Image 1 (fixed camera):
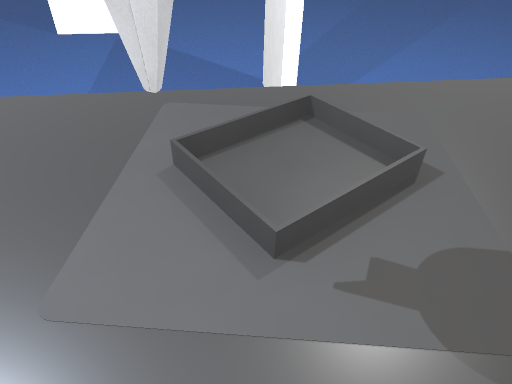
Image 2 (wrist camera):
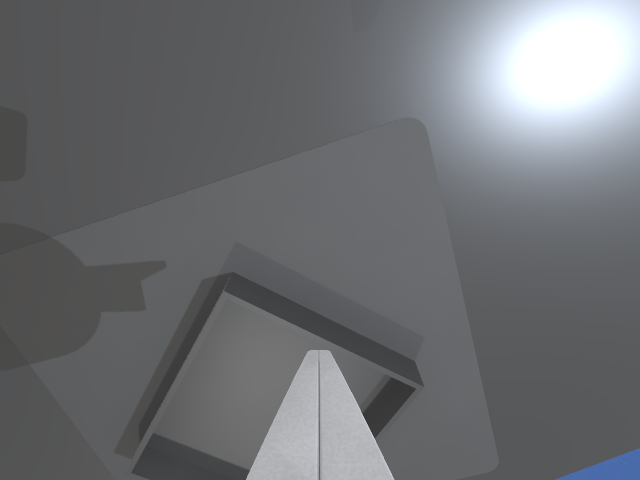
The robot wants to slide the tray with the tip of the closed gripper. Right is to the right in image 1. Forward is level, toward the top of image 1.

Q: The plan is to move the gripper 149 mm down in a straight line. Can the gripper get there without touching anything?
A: No
